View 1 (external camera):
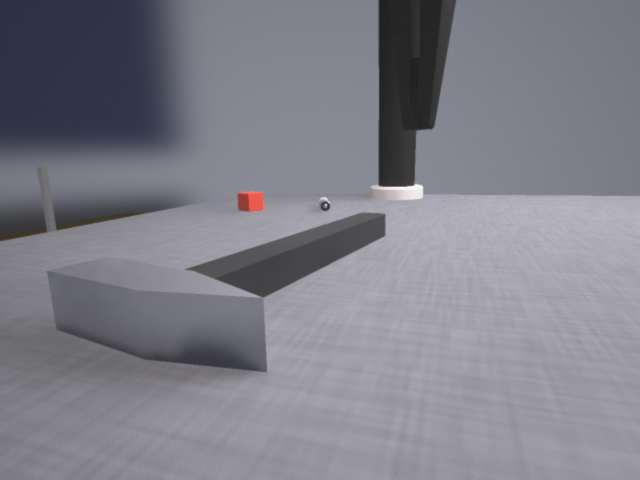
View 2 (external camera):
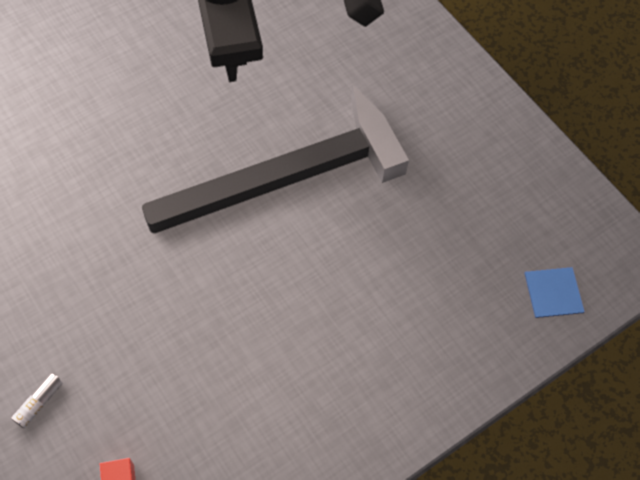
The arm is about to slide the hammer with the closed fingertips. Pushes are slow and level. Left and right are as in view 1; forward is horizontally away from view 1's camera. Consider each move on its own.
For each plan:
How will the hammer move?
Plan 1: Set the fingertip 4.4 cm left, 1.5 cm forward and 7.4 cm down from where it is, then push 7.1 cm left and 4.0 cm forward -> It slides, and turns counterclockwise by about 35° (seen from above).
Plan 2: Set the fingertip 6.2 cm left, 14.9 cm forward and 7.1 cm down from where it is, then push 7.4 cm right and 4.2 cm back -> It slides, and turns clockwise by about 15° (seen from above).
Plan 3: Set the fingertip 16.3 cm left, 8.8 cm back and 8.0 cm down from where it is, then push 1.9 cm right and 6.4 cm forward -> It slides, and turns clockwise by about 45° (seen from above).
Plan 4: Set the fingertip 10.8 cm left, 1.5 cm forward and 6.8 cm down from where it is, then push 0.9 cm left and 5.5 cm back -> It slides, and turns clockwise by about 15° (seen from above).
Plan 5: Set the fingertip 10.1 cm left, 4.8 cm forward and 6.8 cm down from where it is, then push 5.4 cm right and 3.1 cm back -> It slides, and turns clockwise by about 20° (seen from above).
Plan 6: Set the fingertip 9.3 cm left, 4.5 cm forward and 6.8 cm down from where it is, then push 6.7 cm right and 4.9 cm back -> It slides, and turns clockwise by about 35° (seen from above).
